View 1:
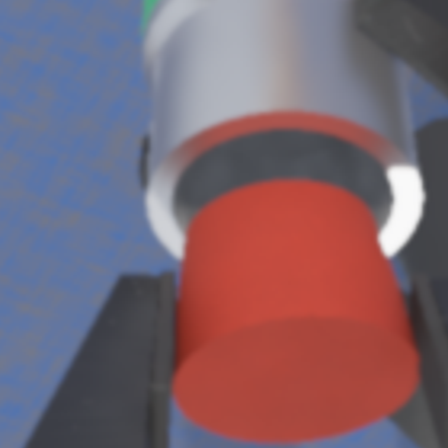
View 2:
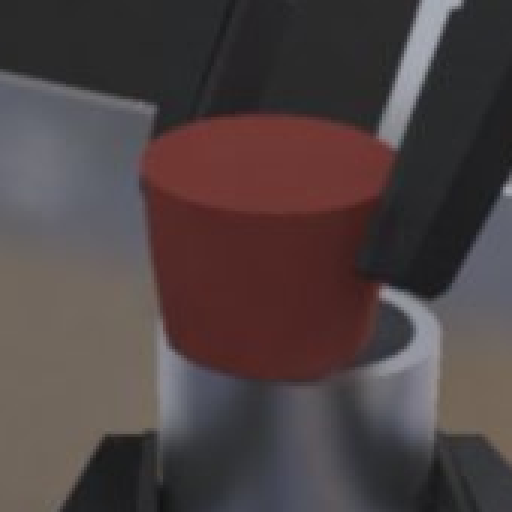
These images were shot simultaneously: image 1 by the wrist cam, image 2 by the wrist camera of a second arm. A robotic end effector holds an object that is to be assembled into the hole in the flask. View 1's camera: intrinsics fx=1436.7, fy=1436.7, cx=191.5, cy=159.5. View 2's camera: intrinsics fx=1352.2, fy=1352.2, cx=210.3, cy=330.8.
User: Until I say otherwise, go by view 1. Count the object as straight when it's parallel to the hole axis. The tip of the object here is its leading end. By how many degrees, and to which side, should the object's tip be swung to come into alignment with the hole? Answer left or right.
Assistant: 4 degrees, right

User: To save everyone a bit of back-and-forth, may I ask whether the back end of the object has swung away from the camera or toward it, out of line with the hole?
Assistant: Away

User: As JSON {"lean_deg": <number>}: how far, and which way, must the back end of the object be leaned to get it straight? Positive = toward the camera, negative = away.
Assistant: {"lean_deg": 4}

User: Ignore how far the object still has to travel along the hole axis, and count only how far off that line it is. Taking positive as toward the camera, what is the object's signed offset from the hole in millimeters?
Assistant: -5.8 mm
